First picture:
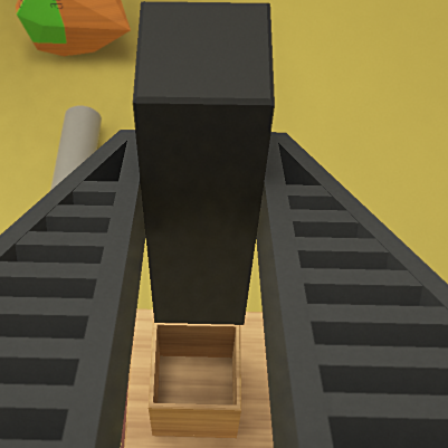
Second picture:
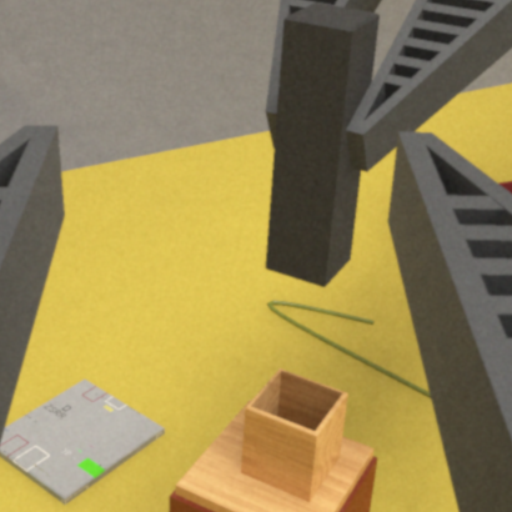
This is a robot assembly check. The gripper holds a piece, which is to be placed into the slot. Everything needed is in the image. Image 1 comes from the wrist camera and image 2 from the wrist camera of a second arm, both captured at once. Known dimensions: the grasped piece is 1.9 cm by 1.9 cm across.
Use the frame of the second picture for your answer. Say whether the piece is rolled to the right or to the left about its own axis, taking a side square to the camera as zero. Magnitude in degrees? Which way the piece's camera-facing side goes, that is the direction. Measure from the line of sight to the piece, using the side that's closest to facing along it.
22° left
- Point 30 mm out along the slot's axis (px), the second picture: (305, 320)
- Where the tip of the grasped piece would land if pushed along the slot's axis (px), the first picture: (198, 363)
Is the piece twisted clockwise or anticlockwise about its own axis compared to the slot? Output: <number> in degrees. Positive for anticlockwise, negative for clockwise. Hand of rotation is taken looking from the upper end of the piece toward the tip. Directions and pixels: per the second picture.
0
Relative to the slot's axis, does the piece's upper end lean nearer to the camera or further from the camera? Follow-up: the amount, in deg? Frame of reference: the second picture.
0°
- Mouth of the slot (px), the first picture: (195, 363)
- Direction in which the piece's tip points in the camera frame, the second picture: [-0.04, 0.90, 0.43]
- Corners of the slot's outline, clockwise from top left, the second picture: (281, 370), (343, 393), (315, 431), (250, 406)
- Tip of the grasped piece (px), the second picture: (308, 265)
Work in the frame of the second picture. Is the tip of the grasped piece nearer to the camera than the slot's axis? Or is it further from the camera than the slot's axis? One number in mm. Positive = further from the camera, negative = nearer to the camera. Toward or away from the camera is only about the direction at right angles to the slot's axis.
0.3
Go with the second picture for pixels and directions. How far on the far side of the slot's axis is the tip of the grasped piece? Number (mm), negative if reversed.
0.3
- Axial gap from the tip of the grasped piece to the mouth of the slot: 49.0 mm
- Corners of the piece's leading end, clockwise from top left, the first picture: (161, 247), (240, 249), (240, 323), (157, 321)
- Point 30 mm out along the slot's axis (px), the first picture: (196, 319)
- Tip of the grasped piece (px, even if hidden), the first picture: (199, 284)
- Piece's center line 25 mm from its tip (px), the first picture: (201, 227)
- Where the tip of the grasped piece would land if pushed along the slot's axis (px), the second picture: (295, 398)
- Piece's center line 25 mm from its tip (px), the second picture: (315, 189)
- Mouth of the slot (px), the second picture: (297, 399)
